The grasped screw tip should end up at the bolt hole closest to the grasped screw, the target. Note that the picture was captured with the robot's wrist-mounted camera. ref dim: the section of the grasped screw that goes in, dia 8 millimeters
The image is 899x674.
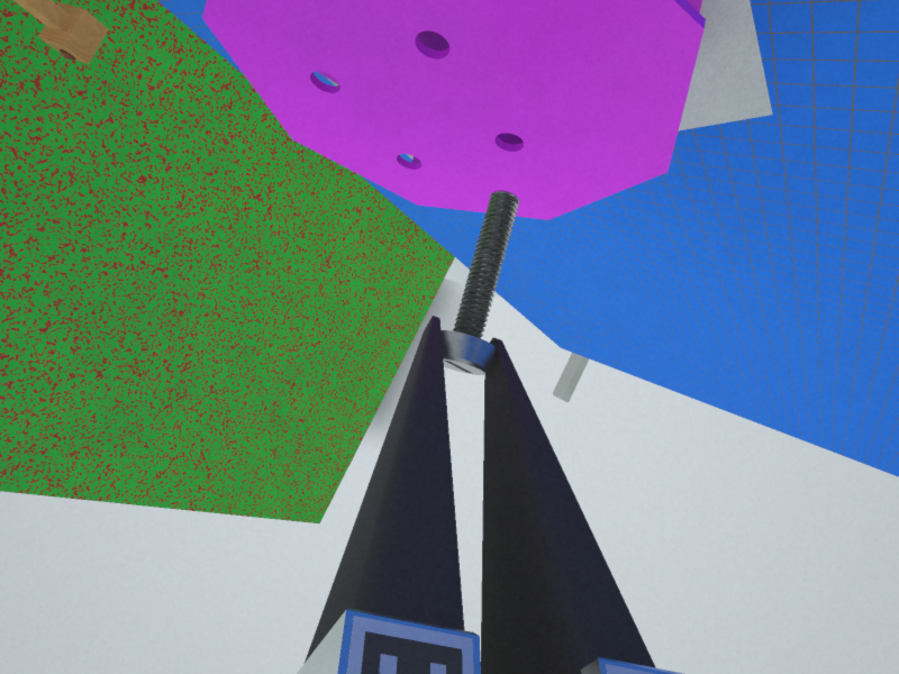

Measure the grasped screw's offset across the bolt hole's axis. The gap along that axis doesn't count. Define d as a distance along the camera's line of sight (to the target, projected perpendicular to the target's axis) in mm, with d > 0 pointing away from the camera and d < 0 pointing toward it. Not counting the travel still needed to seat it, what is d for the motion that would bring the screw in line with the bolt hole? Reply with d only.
10.0
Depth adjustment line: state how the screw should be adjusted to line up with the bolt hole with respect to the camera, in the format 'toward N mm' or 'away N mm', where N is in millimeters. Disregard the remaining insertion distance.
away 10.0 mm
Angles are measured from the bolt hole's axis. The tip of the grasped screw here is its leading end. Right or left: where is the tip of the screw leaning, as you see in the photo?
right
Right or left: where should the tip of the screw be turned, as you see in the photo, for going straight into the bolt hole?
left
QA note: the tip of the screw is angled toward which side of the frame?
Right
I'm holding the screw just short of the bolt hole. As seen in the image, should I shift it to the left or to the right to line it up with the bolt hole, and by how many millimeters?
To the left, 2.6 mm
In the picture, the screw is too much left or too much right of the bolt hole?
Too much right
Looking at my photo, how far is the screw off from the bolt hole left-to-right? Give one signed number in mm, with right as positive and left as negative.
+2.6 mm
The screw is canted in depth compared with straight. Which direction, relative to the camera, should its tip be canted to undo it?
Away from the camera
